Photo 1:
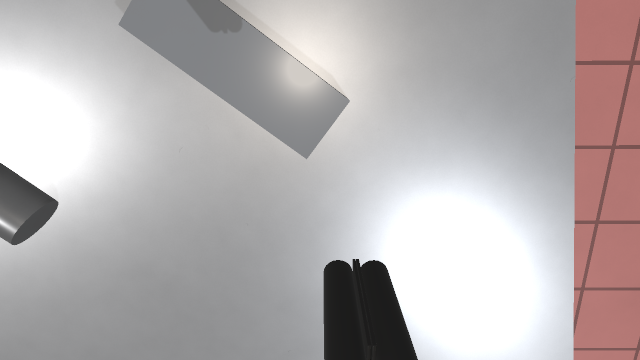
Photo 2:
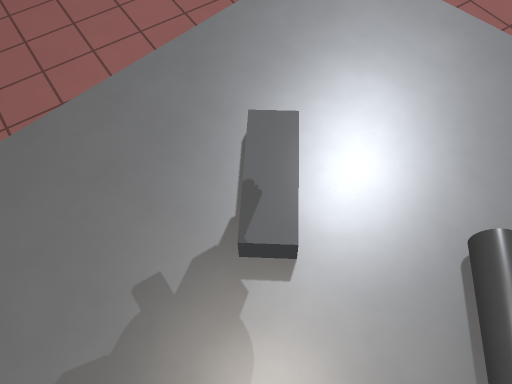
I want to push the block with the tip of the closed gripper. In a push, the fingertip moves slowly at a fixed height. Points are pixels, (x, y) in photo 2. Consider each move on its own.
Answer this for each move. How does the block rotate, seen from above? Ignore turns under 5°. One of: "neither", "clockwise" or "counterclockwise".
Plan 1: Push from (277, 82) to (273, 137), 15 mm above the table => neither
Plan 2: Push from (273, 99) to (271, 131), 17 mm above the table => neither
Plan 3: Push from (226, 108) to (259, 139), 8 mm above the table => clockwise
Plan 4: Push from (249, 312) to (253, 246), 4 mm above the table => neither
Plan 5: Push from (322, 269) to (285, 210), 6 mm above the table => clockwise
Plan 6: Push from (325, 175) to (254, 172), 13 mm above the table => counterclockwise
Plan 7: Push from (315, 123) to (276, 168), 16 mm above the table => counterclockwise
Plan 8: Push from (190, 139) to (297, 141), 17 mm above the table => clockwise
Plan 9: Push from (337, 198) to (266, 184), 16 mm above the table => clockwise
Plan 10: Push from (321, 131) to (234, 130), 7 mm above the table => counterclockwise
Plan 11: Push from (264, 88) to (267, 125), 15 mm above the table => neither
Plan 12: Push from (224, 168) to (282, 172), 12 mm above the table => clockwise
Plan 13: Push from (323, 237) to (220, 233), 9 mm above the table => clockwise
